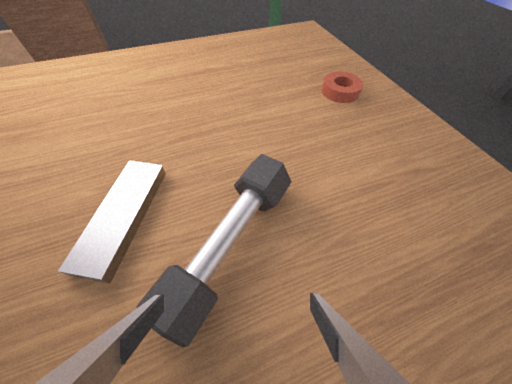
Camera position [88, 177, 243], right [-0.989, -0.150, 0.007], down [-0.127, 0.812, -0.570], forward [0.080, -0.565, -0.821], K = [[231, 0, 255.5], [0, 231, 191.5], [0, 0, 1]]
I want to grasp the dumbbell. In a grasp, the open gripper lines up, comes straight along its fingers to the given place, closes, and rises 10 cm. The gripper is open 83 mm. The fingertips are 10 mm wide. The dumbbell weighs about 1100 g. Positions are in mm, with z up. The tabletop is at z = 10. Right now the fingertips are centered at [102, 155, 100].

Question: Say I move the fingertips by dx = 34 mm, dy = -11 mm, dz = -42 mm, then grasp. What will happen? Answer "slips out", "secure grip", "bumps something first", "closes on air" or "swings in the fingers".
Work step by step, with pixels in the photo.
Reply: Open fingertips: [144, 289] and [253, 288]
Their height above the table: 48 mm
Way in: clear.
The fingers overlap it by 3 mm from their tips.
They meet a corner or a slope.
That's too steep for friction to hold.
Answer: slips out

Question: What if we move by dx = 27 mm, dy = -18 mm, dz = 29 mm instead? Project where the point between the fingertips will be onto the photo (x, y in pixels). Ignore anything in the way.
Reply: [189, 245]

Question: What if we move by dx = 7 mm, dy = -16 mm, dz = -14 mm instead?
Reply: [232, 278]

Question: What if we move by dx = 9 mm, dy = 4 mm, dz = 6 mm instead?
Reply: [218, 304]

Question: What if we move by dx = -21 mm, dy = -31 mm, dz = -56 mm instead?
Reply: [272, 278]

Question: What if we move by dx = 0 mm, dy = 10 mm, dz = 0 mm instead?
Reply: [233, 322]

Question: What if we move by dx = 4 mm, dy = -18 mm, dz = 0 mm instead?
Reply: [237, 269]

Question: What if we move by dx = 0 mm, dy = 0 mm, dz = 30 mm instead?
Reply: [233, 290]

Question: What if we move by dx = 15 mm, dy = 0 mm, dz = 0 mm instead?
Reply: [212, 297]
